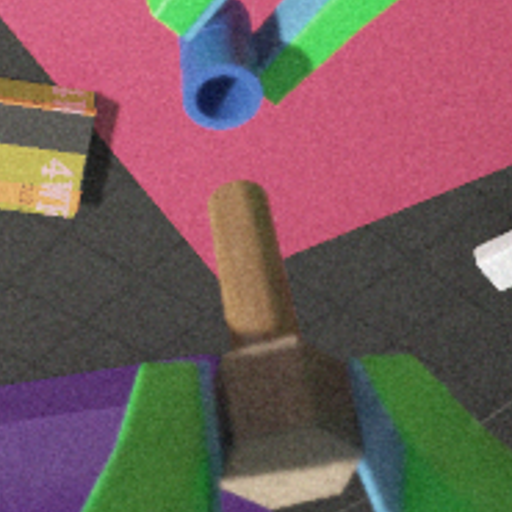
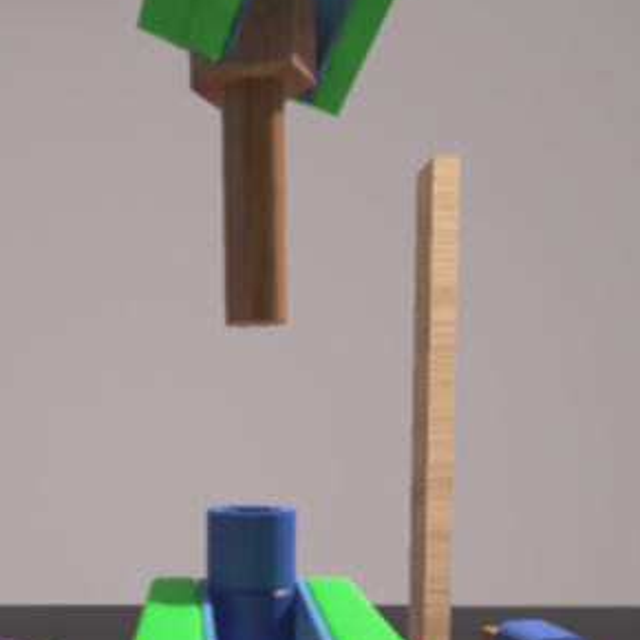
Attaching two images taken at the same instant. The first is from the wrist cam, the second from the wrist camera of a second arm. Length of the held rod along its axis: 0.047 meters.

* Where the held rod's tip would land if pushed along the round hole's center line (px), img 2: (254, 509)
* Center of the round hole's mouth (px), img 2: (251, 509)

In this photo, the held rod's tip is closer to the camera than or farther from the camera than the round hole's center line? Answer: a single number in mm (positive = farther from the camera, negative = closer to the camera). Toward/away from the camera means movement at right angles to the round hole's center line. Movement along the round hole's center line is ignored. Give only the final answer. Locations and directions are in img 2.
-1.2
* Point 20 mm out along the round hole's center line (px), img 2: (251, 380)
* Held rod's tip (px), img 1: (238, 203)
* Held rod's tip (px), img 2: (255, 324)
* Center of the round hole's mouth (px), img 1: (222, 98)

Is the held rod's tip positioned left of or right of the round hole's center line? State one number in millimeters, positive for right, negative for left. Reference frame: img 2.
+0.6

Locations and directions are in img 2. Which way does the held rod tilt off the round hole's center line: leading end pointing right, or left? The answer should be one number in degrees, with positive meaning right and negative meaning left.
+1
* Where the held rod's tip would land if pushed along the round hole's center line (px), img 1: (225, 92)
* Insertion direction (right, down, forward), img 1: [0.00, -0.72, 0.70]

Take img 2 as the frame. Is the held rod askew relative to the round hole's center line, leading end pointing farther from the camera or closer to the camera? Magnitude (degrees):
3 degrees farther
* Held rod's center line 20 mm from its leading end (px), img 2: (253, 188)
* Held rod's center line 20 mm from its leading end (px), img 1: (257, 299)

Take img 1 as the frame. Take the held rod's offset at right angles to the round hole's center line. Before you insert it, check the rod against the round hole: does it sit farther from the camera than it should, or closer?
Closer

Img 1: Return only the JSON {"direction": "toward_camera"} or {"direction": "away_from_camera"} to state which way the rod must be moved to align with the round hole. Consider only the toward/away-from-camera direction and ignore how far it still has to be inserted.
{"direction": "away_from_camera"}

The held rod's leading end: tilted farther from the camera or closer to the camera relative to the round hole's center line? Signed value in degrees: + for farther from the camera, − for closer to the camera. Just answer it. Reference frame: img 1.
+1

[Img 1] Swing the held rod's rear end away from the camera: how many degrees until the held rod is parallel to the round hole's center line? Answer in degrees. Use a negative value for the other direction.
+1

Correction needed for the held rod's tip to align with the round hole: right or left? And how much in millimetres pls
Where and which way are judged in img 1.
0.7 mm left
